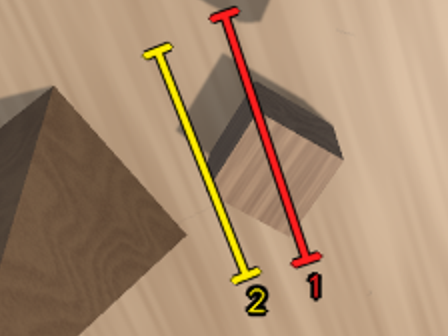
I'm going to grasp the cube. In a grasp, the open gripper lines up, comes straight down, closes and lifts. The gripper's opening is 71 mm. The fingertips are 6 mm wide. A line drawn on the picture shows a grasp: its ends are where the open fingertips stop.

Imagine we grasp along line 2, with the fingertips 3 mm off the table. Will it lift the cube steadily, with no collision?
No
